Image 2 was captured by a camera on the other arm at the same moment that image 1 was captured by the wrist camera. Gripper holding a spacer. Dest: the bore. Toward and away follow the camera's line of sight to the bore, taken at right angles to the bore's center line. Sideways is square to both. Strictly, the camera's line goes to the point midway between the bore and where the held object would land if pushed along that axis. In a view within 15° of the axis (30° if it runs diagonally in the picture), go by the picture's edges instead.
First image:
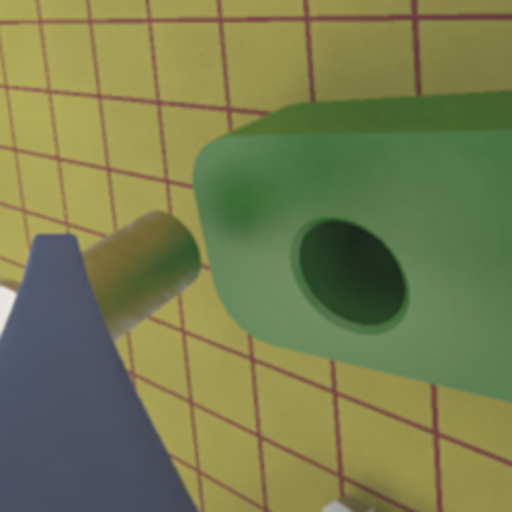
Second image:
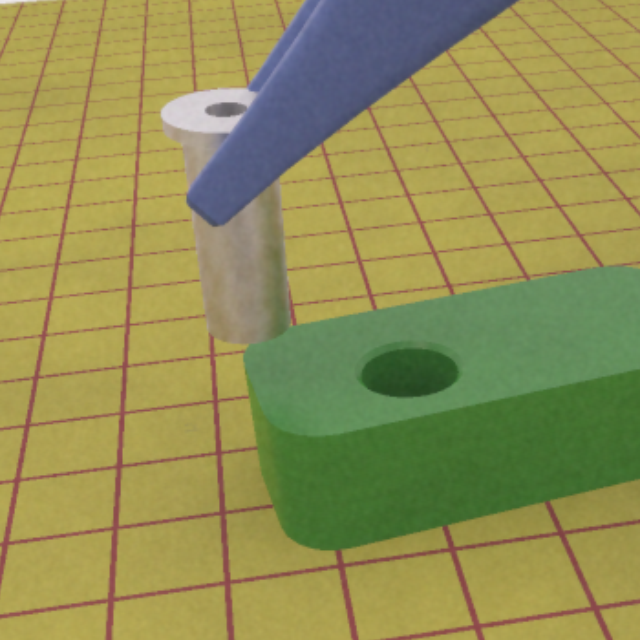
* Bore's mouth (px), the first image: (346, 275)
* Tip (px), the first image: (167, 248)
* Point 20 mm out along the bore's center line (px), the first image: (270, 339)
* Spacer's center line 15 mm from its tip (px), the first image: (104, 290)
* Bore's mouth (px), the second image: (409, 368)
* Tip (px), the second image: (249, 322)
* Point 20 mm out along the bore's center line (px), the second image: (403, 250)
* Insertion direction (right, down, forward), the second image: [0.05, 0.78, 0.62]
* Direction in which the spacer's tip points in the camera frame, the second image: [0.00, 0.78, 0.63]
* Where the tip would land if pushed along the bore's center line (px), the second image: (257, 380)
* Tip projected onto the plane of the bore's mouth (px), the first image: (205, 226)
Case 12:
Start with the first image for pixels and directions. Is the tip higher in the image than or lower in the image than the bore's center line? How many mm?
Higher, 17.2 mm
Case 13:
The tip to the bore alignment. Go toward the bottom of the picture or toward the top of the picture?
Down
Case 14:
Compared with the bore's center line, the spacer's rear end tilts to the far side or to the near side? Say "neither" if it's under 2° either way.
neither
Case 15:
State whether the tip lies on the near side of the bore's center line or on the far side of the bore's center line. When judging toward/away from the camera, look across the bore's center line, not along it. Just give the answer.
Far side
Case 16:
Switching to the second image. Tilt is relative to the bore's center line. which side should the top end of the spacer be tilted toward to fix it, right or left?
left
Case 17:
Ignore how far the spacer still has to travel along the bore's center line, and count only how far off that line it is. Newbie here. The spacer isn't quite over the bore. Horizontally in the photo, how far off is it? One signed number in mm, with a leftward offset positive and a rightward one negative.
+24.0 mm
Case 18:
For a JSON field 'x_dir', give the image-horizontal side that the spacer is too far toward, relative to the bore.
left
